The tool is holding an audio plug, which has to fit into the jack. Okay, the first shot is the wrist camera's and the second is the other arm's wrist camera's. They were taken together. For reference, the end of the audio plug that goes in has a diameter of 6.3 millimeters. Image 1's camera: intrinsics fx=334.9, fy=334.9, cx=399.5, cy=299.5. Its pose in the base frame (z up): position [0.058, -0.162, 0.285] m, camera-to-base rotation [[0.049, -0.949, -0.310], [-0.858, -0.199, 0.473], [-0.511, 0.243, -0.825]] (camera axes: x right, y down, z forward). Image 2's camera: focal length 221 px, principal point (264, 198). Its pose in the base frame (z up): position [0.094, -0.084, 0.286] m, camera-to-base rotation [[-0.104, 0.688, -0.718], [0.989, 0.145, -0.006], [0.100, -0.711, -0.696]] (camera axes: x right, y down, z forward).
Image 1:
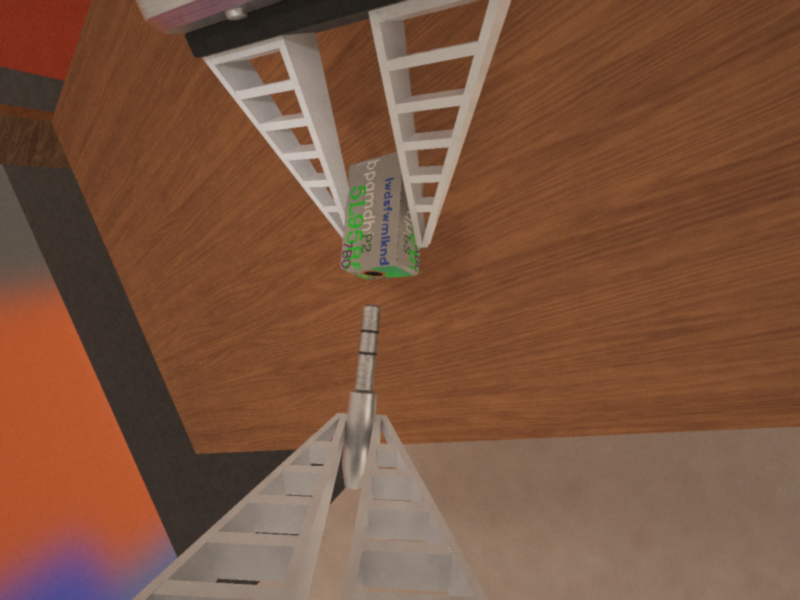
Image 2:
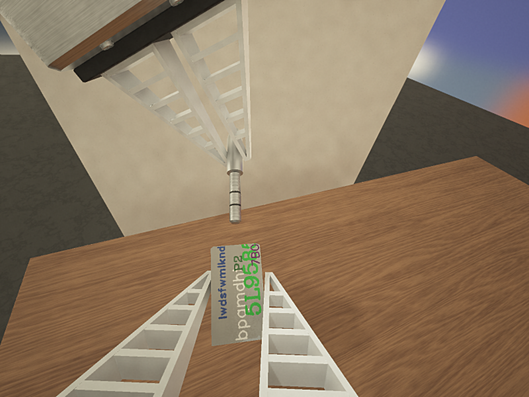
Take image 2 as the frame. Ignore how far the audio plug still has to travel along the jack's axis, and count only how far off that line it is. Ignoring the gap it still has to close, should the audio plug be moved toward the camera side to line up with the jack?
No
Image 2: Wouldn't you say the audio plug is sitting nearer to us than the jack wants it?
Yes
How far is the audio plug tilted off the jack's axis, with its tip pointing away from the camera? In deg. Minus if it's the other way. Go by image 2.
-0.1
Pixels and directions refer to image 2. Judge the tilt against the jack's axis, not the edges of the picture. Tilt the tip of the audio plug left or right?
Right
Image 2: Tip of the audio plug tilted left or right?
Left
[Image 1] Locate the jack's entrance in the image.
(373, 273)
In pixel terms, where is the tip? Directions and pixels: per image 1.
(372, 305)
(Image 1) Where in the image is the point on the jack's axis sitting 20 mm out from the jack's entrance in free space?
(369, 327)
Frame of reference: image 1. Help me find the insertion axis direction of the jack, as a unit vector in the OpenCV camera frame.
[0.06, -0.98, 0.17]
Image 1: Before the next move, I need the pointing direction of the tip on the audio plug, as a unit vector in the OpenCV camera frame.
[0.09, -0.98, 0.15]
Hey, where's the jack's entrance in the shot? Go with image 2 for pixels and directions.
(241, 246)
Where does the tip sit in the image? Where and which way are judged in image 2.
(235, 223)
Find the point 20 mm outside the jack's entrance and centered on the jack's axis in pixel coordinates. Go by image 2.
(239, 210)
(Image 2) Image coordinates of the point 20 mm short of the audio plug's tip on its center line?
(235, 188)
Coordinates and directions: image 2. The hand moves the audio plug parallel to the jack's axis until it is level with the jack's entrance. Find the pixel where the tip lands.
(236, 246)
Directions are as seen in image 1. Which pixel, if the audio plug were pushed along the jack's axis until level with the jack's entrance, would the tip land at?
(375, 271)
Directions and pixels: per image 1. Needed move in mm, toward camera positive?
-3 mm
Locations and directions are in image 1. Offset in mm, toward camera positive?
3 mm
